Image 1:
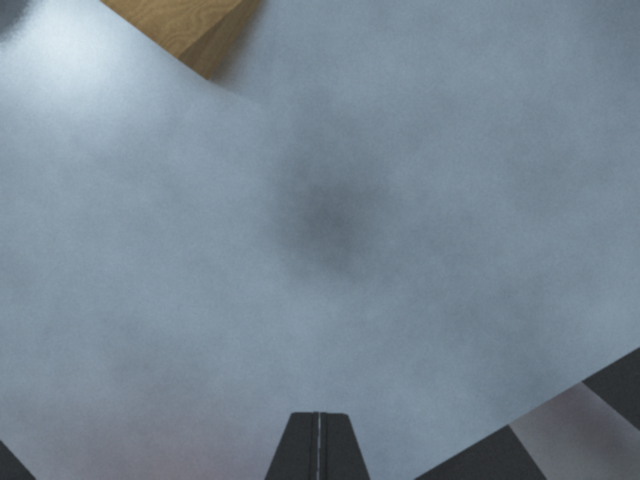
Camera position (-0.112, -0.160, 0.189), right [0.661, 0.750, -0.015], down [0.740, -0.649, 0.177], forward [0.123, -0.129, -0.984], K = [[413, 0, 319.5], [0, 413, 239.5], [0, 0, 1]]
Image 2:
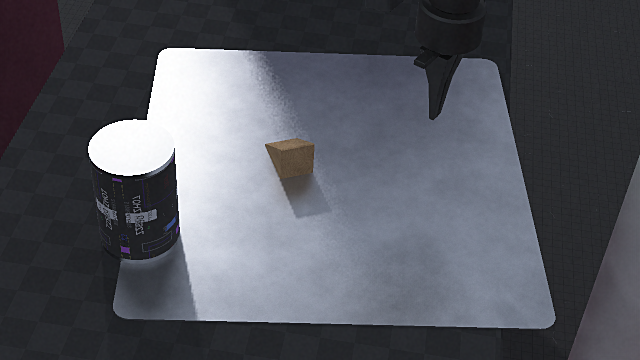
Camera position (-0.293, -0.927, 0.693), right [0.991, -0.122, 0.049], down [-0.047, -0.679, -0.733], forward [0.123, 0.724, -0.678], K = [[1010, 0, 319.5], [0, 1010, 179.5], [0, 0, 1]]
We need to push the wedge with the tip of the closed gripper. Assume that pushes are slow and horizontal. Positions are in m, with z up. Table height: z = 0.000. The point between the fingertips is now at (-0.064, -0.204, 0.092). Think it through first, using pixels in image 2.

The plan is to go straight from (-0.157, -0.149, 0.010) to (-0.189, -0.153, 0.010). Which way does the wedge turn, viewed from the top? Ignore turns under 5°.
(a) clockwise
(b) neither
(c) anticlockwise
Center of mass: (291, 154)
Path: (326, 148) to (296, 151)
Looking along the push, its line passes 0.006 m right of the center of mass.
Pushing on the right turns it counterclockwise.
Answer: c
